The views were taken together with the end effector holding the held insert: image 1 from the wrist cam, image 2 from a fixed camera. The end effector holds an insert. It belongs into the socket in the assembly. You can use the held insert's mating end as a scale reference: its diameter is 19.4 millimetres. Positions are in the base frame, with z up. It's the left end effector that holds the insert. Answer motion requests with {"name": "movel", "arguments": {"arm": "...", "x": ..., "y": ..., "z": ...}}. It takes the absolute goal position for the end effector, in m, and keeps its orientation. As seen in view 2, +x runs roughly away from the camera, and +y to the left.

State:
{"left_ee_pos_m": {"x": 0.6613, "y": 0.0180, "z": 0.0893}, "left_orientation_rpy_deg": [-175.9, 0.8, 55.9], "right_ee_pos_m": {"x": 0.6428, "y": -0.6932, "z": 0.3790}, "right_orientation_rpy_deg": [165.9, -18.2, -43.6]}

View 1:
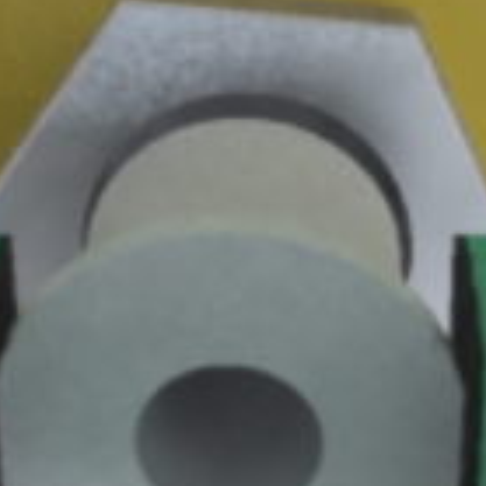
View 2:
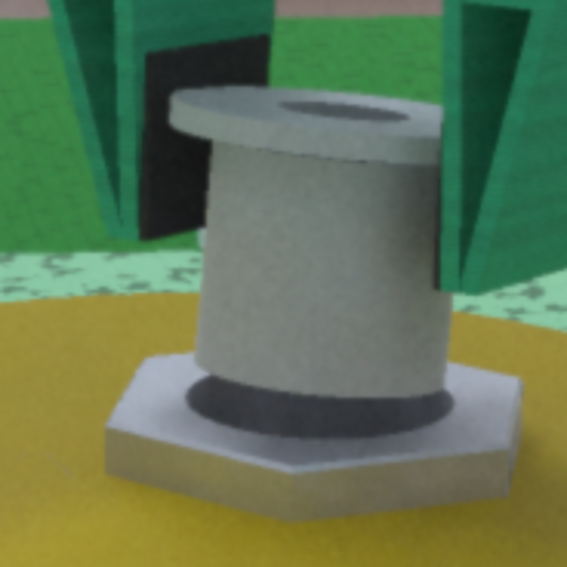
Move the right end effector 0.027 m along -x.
{"name": "movel", "arguments": {"arm": "right", "x": 0.6158, "y": -0.6932, "z": 0.3790}}

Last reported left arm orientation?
[-175.9, 0.8, 55.9]
